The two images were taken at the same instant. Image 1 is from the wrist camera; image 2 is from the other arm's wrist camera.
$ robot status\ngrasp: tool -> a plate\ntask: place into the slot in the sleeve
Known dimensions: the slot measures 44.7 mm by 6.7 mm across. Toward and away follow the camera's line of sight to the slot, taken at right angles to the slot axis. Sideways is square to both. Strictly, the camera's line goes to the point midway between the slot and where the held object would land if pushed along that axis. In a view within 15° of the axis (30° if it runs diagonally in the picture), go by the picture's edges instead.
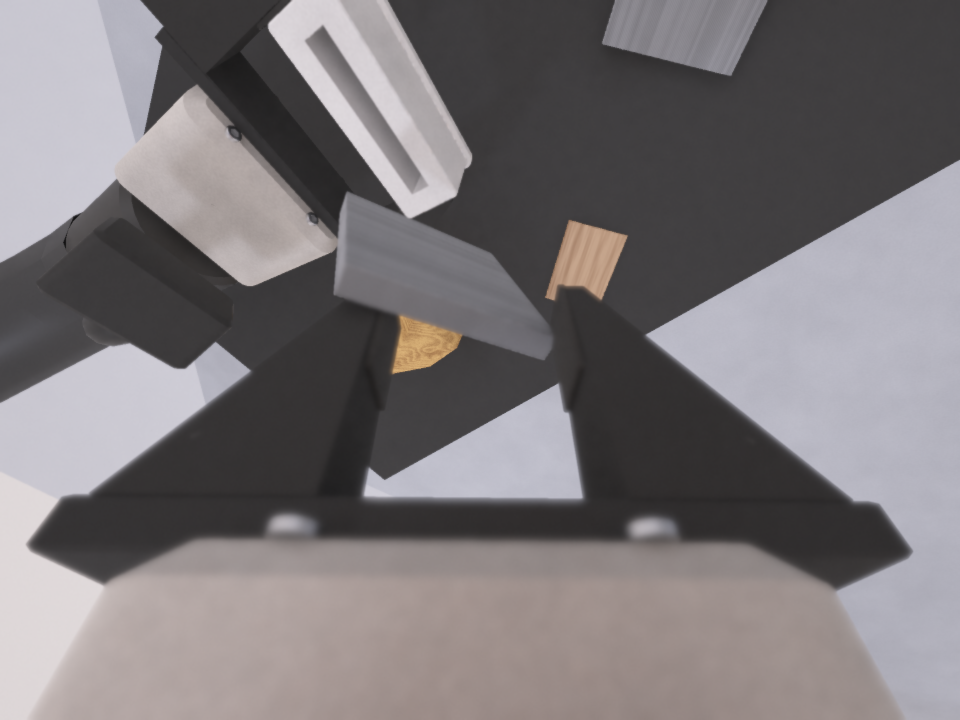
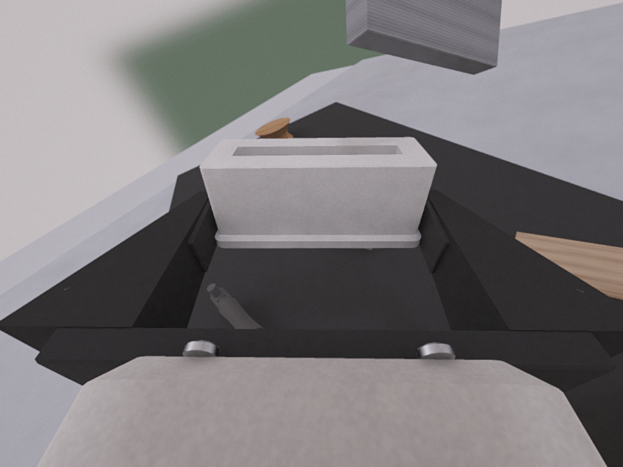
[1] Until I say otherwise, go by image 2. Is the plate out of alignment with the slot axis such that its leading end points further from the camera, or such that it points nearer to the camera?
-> nearer

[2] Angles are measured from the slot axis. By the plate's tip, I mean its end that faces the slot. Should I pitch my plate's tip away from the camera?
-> Yes.

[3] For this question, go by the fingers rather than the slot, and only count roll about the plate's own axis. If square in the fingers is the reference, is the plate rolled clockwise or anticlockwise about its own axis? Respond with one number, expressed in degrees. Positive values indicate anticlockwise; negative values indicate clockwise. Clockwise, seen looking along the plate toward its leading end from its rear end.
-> -26

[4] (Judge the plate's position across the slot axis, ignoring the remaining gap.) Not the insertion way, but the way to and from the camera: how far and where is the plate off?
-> 8 mm too far from the camera

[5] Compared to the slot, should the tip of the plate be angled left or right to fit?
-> Left.

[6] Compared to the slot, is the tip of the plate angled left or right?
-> Right.

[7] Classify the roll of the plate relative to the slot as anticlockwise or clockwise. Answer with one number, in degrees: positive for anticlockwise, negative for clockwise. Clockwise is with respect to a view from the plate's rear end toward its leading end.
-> +32

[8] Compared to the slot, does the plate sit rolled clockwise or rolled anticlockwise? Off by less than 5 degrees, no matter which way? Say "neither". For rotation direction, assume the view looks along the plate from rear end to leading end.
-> anticlockwise
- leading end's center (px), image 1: (421, 234)
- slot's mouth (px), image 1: (373, 121)
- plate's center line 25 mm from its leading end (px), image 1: (435, 267)
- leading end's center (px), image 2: (432, 57)
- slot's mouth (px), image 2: (316, 150)
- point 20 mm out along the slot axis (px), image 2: (316, 62)
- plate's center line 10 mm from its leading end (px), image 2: (433, 7)
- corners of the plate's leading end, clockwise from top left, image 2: (347, 45), (367, 30), (497, 66), (473, 75)
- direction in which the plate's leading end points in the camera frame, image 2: [0.06, 0.98, 0.20]
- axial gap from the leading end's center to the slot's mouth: 0.020 m
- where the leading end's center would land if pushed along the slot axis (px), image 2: (412, 145)
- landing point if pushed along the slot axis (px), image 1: (434, 197)
